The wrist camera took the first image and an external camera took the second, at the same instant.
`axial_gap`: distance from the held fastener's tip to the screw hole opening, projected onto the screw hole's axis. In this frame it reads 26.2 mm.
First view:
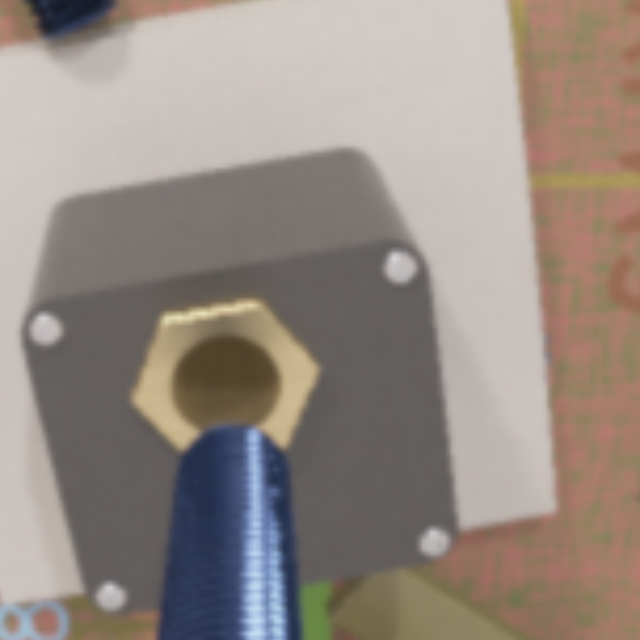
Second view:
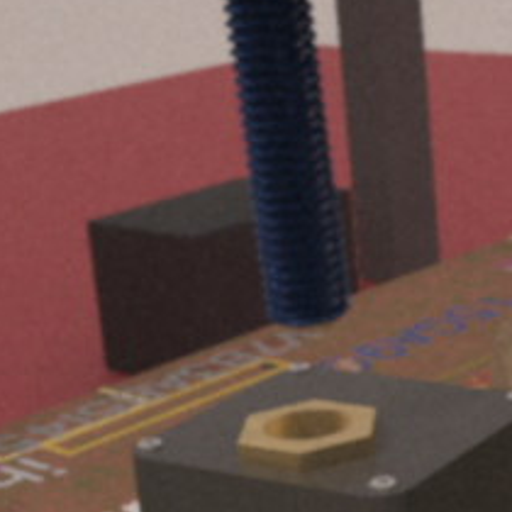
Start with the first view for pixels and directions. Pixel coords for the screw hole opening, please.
(226, 386)
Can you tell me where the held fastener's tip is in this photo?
(233, 474)
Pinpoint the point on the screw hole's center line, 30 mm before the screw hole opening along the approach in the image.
(233, 462)
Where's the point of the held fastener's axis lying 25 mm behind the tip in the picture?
(231, 537)
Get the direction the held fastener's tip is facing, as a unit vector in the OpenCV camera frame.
[0.05, -0.28, 0.96]
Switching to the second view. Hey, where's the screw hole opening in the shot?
(307, 424)
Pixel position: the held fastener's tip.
(309, 311)
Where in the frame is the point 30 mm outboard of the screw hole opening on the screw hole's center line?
(295, 300)
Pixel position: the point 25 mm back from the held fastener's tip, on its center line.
(295, 210)
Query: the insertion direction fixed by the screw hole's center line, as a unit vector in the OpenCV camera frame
[0.07, 0.96, 0.27]
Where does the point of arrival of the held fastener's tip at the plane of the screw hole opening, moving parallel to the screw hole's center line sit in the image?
(320, 418)
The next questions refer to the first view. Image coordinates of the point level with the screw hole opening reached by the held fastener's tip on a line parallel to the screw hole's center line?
(226, 407)
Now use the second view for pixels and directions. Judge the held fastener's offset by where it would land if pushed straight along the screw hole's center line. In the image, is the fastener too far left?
No
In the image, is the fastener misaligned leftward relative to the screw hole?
No
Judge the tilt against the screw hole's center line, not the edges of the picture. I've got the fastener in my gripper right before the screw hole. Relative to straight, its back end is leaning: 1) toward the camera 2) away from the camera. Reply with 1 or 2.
1
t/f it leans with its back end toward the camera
true
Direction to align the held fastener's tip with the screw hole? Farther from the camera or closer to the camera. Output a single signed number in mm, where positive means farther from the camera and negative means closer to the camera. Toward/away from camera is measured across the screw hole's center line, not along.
-3.0
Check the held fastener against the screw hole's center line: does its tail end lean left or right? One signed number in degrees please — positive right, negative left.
-2.1
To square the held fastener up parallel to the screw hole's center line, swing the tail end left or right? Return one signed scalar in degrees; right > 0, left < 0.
2.1
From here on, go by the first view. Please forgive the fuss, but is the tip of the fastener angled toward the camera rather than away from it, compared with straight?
No
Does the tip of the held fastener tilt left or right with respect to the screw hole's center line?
Right
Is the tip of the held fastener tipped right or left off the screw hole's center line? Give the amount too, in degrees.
2.5° right
